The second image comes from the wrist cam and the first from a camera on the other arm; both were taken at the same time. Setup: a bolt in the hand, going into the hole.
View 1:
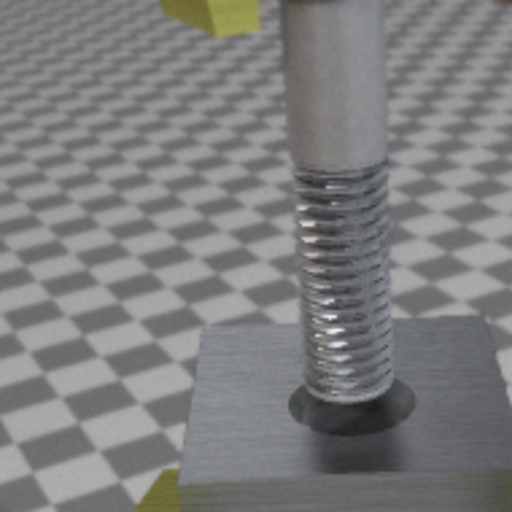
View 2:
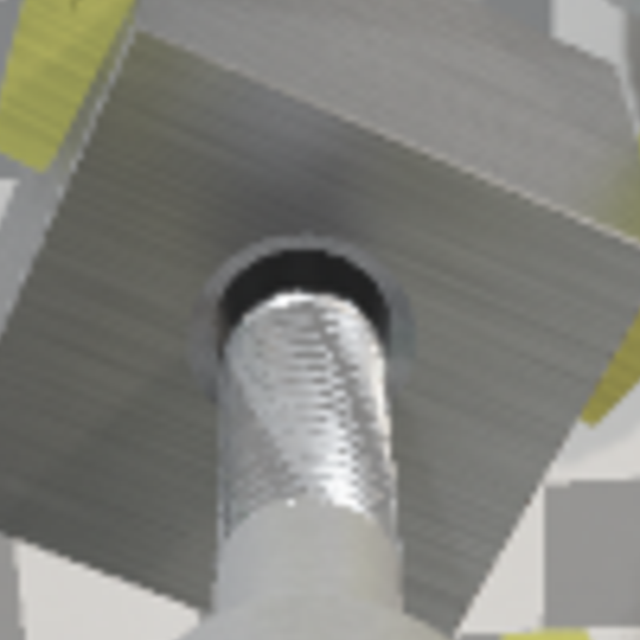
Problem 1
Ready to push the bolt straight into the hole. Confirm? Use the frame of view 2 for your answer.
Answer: Yes. It's lined up and straight, so guide it straight in.
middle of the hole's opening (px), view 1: (352, 402)
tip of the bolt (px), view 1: (348, 382)
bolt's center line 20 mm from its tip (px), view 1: (340, 206)
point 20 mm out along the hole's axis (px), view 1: (344, 229)
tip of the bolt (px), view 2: (304, 363)
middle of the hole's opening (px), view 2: (302, 341)
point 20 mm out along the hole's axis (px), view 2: (304, 498)
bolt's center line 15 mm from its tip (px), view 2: (306, 482)
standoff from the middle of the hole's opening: 2.3 mm
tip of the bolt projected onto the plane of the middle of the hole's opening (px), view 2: (304, 347)
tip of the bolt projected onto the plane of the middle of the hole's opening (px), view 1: (349, 400)
